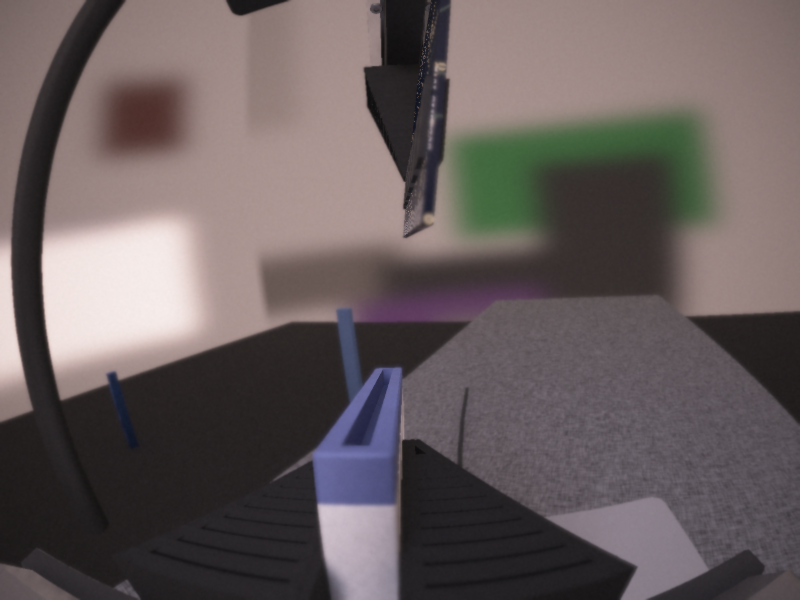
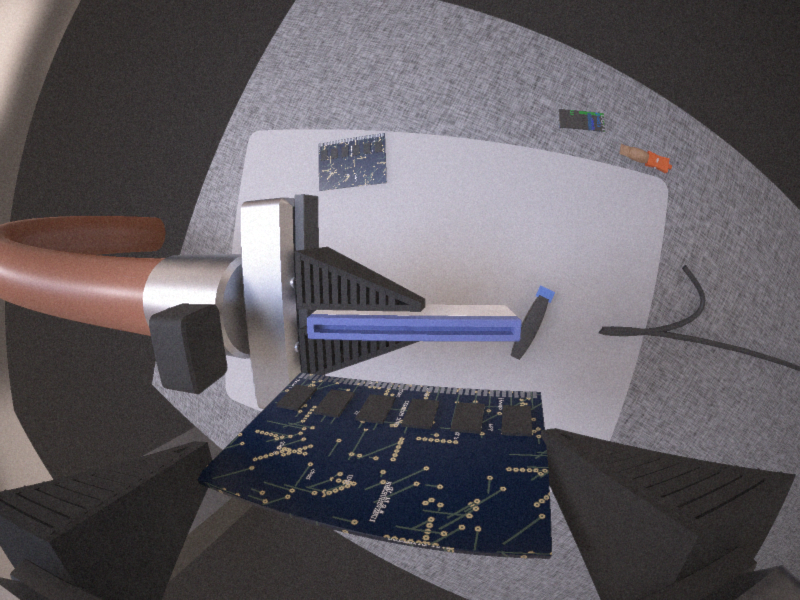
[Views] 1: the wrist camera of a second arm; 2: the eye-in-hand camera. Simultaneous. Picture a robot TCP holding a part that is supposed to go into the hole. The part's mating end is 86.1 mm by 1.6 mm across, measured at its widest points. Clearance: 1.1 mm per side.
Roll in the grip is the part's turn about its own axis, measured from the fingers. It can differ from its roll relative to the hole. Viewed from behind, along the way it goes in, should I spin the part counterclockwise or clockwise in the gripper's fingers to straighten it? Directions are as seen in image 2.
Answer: clockwise

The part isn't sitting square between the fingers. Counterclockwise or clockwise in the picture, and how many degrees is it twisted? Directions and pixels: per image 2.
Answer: Counterclockwise, 2°

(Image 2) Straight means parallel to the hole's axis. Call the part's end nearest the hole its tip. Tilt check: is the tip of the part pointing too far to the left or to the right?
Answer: right

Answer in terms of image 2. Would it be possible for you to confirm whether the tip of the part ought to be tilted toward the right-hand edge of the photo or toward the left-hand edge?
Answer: It ought to be tilted toward the left-hand edge.

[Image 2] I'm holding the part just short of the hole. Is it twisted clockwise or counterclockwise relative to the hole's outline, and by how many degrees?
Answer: Counterclockwise, 2 degrees.

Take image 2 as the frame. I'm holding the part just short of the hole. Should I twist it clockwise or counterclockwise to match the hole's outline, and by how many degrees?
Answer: Clockwise, 2 degrees.

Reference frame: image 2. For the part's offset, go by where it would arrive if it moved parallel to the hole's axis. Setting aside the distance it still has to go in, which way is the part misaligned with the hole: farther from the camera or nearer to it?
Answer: Farther

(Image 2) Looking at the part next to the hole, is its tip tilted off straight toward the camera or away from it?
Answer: Its tip is tilted off toward the camera.

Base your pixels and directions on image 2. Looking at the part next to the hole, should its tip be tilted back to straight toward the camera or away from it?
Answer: Its tip should be tilted back away from the camera.
